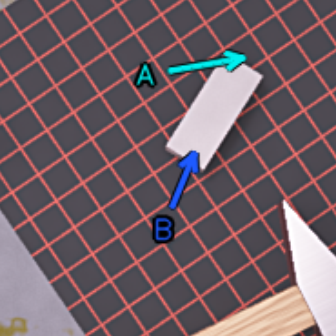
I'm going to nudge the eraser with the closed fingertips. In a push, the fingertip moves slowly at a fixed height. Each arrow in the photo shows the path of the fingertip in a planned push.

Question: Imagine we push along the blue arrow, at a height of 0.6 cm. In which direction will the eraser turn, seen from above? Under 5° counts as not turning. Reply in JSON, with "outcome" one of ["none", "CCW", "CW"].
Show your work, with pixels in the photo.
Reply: The push goes from (172, 206) to (193, 154).
In the photo, it goes mostly up.
The center of mass is at (213, 113).
The push's line passes through the center of mass.
Pushing up, through the center of mass, slides it with almost no turn.
Answer: {"outcome": "none"}
